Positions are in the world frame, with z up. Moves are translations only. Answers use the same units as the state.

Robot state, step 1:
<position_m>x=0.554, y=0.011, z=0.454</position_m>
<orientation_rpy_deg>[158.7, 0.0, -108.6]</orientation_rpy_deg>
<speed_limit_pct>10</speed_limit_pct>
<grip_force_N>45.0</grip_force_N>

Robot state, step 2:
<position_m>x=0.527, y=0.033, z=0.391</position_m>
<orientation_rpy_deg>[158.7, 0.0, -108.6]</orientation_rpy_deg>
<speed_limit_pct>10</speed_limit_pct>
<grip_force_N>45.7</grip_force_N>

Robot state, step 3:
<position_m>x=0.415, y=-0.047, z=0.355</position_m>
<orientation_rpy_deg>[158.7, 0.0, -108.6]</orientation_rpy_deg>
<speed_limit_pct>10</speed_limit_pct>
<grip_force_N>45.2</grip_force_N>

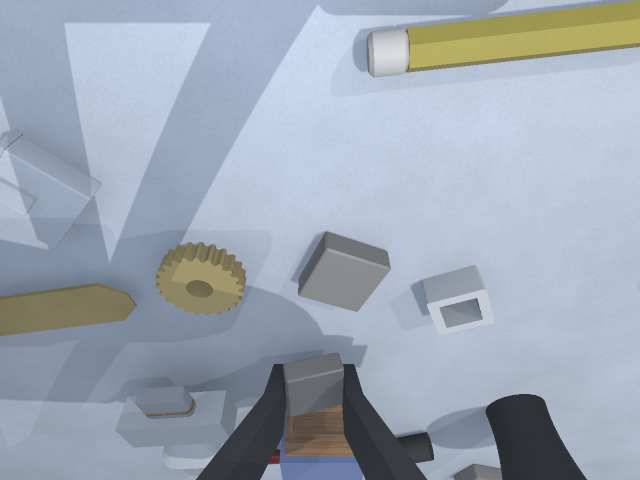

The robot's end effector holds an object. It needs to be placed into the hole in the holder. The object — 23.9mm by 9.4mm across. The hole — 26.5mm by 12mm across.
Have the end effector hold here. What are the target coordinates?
x=0.415, y=-0.047, z=0.355
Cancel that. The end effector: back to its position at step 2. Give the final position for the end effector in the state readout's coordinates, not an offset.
x=0.527, y=0.033, z=0.391
